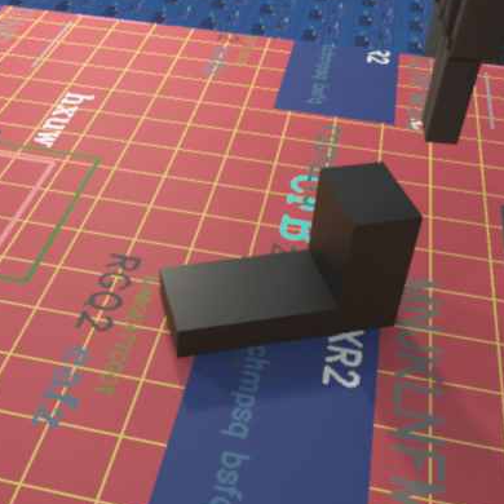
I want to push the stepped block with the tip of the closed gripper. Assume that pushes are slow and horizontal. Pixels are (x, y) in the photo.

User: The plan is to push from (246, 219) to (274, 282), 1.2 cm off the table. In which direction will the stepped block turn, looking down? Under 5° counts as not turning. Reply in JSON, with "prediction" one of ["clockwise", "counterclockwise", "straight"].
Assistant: {"prediction": "counterclockwise"}
